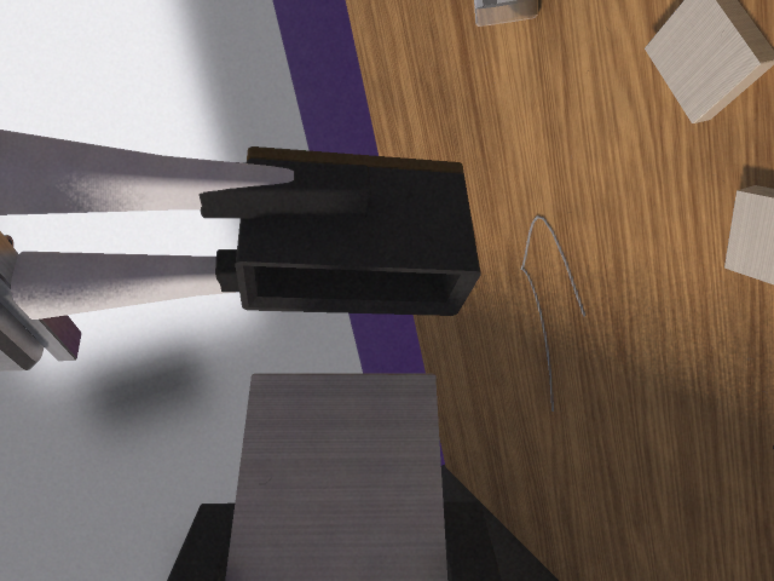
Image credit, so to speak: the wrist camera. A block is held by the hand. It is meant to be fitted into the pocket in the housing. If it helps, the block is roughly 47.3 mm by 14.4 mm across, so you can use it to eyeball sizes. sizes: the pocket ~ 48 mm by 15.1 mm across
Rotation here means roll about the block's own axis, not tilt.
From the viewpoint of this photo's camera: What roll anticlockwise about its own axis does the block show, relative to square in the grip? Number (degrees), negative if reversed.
0
